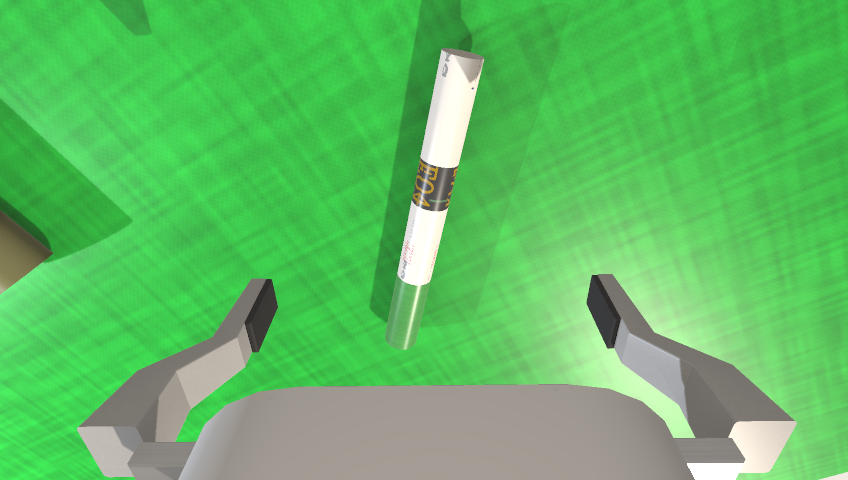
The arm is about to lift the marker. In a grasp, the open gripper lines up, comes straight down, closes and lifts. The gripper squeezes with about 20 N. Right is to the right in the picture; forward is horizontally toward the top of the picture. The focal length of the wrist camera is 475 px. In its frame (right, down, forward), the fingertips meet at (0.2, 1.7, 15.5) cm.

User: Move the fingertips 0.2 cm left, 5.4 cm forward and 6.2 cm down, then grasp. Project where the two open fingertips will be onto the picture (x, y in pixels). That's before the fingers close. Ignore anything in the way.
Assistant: (292, 80) and (560, 75)

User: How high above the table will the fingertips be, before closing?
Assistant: 0.5 cm

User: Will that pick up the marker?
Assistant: Yes.
